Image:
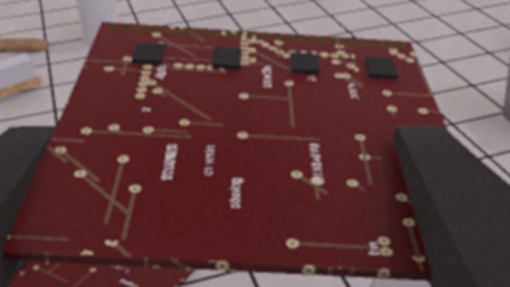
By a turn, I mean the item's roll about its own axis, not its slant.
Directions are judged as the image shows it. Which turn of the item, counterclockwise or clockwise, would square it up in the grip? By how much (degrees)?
4° counterclockwise
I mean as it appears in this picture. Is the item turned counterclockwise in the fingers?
No
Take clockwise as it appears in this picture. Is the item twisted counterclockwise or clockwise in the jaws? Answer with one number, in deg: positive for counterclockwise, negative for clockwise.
-4
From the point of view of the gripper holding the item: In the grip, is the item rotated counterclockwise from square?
No
